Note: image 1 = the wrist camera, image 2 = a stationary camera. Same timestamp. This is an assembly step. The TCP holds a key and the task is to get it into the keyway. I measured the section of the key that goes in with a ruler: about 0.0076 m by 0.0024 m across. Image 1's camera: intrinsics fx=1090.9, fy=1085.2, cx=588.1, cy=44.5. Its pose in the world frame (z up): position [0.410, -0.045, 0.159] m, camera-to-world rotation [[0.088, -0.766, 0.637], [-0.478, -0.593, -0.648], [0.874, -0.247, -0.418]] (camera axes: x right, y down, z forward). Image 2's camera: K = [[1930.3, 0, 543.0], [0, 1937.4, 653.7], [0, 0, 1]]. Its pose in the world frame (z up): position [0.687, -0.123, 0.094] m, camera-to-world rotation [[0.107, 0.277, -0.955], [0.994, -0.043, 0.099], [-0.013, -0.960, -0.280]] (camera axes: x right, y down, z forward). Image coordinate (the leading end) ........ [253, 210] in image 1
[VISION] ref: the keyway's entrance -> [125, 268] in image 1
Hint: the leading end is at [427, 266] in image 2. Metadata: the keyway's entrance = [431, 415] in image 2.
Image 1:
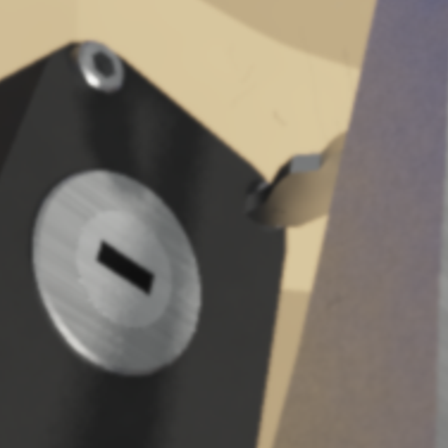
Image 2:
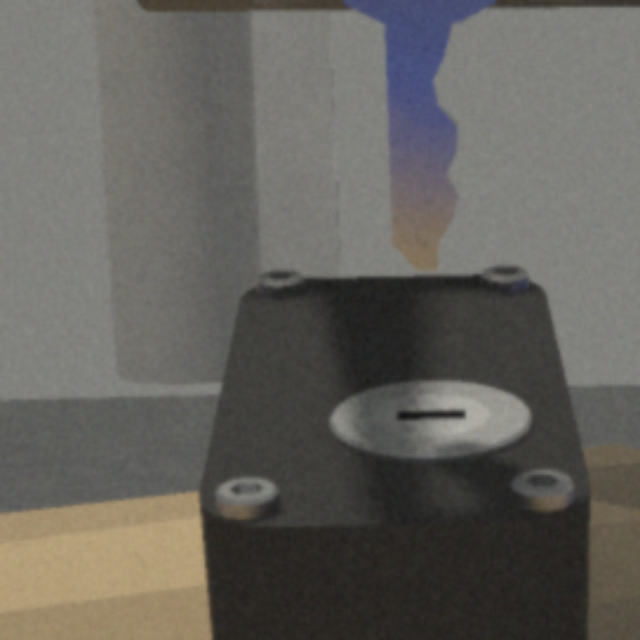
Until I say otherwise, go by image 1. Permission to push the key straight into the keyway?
Yes. It's lined up and straight, so guide it straight in.
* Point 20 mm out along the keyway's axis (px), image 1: [270, 203]
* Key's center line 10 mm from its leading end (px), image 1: [329, 176]
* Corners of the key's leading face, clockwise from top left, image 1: [247, 195], [261, 207], [258, 224], [244, 213]
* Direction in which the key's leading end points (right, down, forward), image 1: [-0.88, 0.40, 0.27]
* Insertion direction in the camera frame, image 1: [-0.88, 0.40, 0.27]
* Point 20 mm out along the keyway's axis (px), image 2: [426, 246]
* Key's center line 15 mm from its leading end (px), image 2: [423, 131]
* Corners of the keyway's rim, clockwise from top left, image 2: [396, 411], [465, 409], [466, 419], [396, 420]
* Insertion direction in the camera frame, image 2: [0.00, 0.88, 0.48]
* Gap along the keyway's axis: 17.7 mm
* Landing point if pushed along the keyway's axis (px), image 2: [431, 415]
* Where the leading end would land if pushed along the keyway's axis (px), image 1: [126, 267]

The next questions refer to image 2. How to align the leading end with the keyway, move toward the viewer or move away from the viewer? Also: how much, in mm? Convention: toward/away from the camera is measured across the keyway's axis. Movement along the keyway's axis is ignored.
0.1 mm away
